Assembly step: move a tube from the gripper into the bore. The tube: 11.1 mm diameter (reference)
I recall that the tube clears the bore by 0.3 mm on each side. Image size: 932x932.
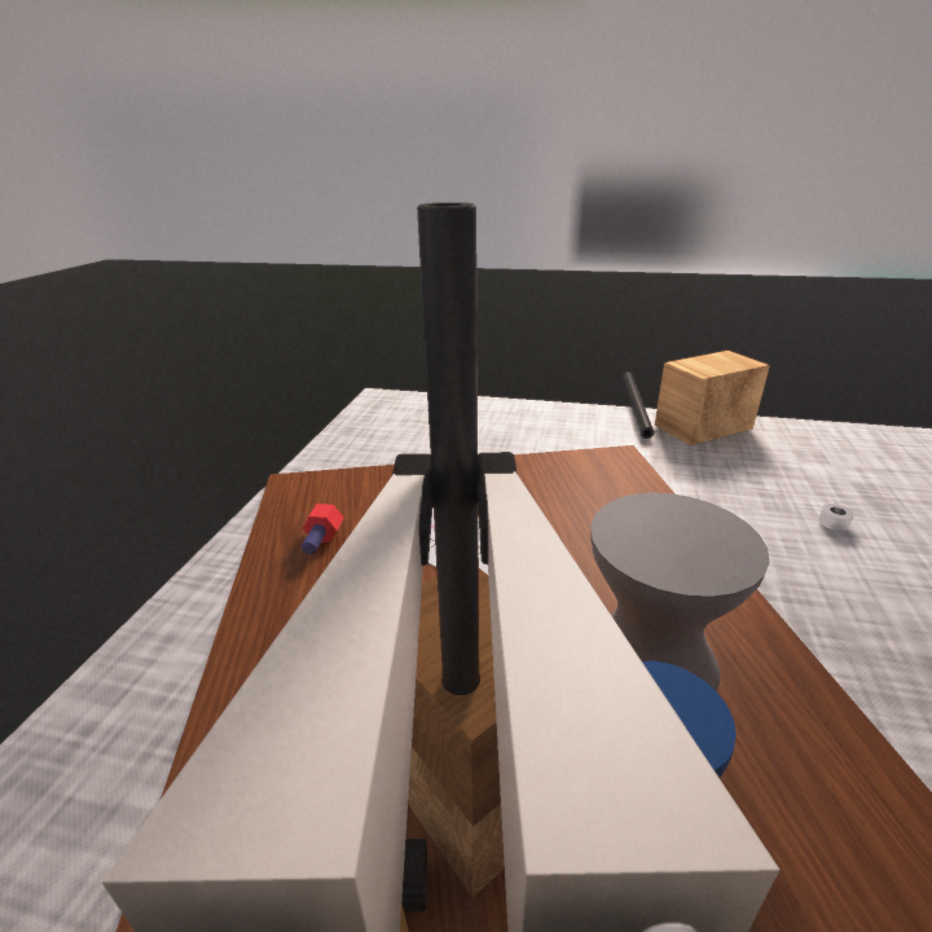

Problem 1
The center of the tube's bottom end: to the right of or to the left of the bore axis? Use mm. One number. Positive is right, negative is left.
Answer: 0
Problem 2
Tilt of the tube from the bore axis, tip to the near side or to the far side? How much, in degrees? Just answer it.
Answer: 0.0°
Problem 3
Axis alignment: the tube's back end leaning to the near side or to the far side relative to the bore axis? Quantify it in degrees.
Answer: 0.0°
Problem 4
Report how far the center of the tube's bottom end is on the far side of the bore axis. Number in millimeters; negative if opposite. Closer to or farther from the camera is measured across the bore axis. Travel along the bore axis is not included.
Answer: 0
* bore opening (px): (461, 678)
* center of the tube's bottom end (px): (460, 678)
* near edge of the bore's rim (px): (461, 695)
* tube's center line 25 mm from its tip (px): (459, 617)
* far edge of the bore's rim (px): (460, 663)
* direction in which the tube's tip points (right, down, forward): [0.02, 0.87, 0.49]
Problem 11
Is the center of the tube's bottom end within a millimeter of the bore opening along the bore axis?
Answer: yes
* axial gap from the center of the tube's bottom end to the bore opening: 0 mm
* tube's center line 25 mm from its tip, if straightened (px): (458, 617)
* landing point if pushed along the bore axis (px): (461, 679)
